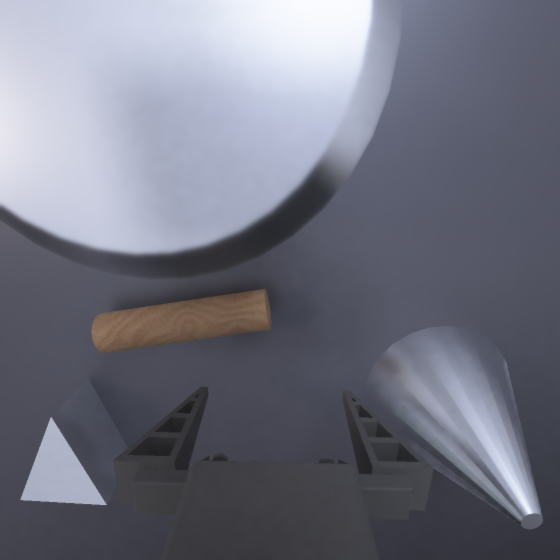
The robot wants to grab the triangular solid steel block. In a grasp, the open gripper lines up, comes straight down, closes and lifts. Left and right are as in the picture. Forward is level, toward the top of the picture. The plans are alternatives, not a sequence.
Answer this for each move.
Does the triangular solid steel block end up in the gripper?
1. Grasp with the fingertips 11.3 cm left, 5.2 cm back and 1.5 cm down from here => Yes
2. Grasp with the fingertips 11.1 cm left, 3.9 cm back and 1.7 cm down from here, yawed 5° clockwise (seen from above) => Yes
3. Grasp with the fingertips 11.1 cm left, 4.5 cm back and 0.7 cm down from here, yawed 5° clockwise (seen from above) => Yes
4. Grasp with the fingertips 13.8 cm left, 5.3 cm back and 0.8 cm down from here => No
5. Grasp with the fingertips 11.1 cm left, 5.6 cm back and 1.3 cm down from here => Yes
